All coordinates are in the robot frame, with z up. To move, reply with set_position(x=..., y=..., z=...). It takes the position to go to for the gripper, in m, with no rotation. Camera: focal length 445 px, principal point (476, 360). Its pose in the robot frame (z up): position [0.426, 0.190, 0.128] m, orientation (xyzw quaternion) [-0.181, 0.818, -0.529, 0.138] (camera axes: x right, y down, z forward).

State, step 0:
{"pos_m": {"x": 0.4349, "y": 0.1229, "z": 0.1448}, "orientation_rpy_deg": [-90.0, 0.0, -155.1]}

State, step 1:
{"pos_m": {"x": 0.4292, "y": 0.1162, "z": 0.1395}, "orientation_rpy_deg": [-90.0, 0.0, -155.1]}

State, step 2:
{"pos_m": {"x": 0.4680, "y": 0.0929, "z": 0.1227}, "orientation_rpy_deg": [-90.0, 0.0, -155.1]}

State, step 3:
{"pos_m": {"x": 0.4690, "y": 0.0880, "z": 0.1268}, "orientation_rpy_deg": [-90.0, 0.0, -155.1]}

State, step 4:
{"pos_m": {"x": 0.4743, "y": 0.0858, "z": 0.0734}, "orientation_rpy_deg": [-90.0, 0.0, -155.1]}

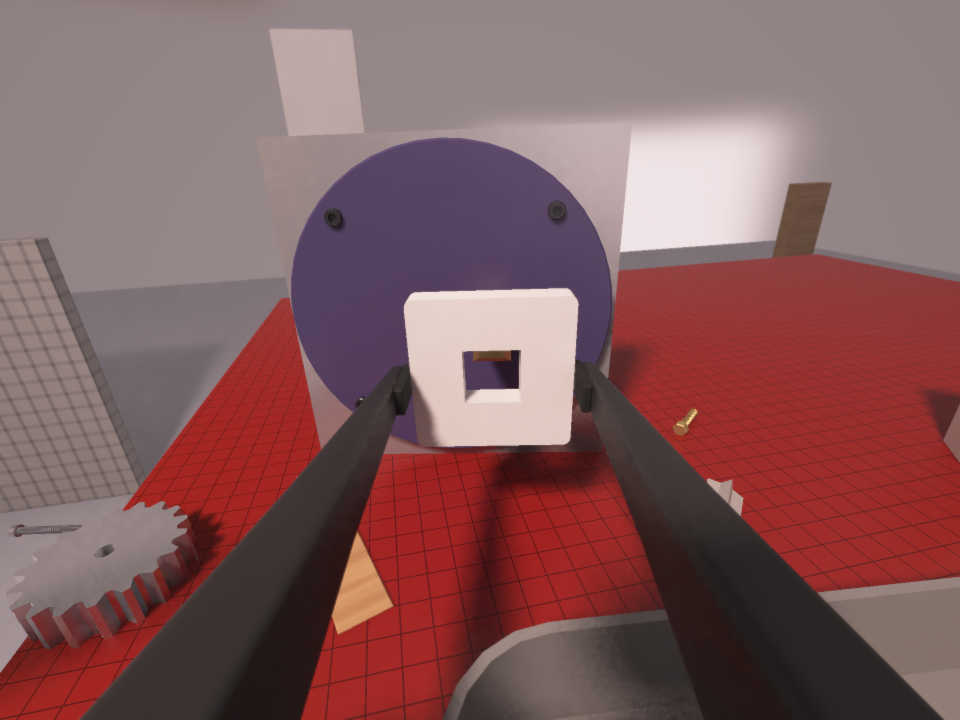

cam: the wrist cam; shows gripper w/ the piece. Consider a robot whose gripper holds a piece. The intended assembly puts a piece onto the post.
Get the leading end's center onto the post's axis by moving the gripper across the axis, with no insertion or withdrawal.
set_position(x=0.4743, y=0.0858, z=0.0724)

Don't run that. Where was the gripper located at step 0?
{"x": 0.4349, "y": 0.1229, "z": 0.1448}

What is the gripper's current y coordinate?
0.0858 m
